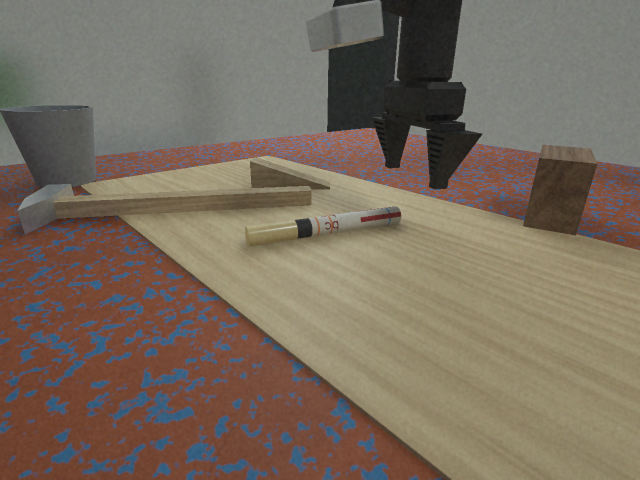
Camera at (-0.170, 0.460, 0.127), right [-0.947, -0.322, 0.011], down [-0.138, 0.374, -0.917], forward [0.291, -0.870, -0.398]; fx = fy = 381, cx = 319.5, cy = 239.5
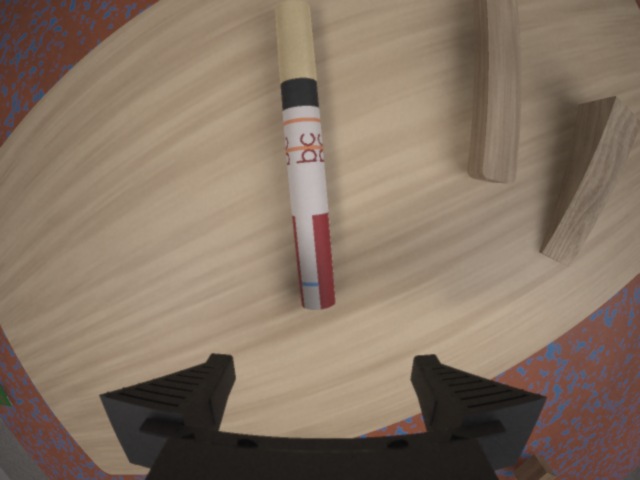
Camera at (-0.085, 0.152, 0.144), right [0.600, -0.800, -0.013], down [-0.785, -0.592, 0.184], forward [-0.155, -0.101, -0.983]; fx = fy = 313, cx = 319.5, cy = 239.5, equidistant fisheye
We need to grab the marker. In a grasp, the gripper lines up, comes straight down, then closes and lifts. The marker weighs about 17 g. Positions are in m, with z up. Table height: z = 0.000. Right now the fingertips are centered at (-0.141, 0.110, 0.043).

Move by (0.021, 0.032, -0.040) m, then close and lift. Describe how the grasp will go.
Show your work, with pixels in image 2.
Open fingertips: (223, 255) and (369, 256)
Their height above the table: 0.003 m
Way in: clear.
The fingers overlap it by 0.013 m from their tips.
Width at the pads: 0.015 m
Once gripped, the pads press on it head-on.
Weight: about 17 g
Center of mass: (304, 148), 0.049 m horizontally from the middle of where it's gripped
The pads can hold that.
Answer: It's held firmly, and lifts cleanly.

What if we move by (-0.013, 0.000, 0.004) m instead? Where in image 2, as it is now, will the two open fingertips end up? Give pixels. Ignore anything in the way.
(217, 391) and (391, 396)

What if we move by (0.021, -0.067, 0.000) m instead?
(398, 413) and (530, 391)
